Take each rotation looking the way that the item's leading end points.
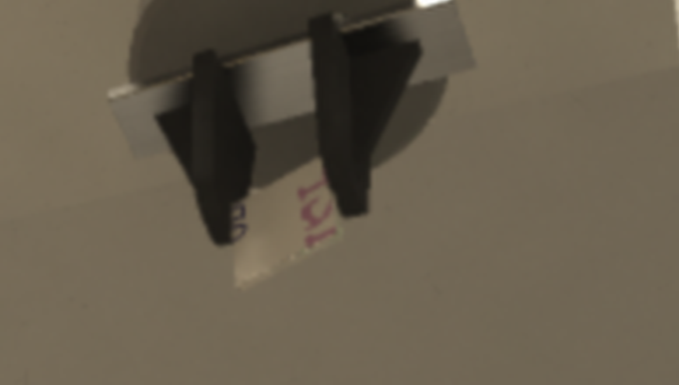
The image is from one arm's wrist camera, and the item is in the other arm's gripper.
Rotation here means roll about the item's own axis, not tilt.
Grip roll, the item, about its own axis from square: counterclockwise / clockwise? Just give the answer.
Clockwise
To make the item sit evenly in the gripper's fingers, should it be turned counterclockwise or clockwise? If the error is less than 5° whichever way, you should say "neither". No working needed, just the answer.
Counterclockwise
